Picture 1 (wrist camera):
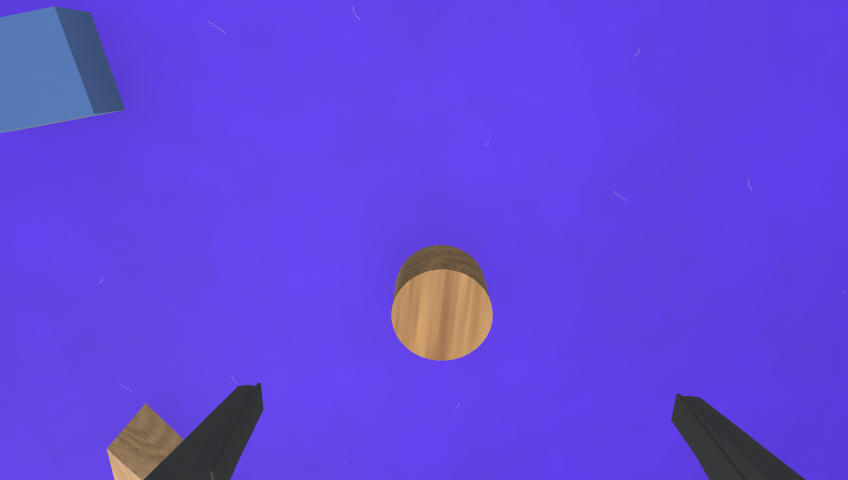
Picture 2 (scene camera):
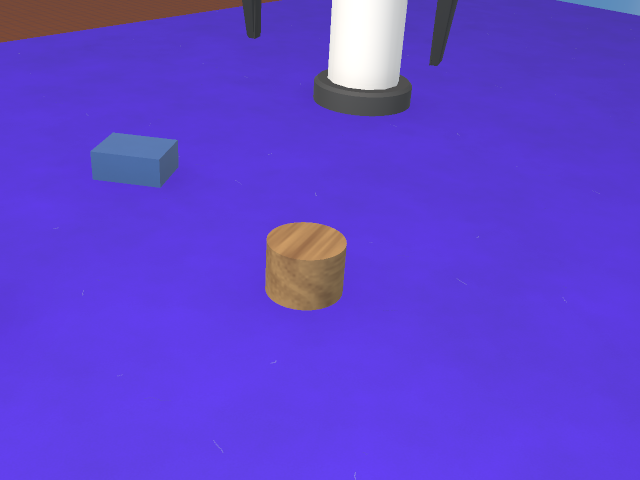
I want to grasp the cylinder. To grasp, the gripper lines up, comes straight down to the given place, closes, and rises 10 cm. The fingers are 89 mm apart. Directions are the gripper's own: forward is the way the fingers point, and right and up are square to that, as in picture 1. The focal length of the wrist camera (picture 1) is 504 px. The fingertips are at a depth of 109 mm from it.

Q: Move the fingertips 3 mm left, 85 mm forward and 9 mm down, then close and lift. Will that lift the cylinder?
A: No

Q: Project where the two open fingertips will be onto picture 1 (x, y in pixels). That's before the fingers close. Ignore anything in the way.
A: [327, 281] and [560, 286]

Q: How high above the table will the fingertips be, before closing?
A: 37 mm

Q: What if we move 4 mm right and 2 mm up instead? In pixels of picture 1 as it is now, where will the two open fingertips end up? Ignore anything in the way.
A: [279, 388] and [693, 398]

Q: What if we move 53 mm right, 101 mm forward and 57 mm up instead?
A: [478, 101] and [718, 106]

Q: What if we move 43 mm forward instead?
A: [307, 307] and [607, 315]
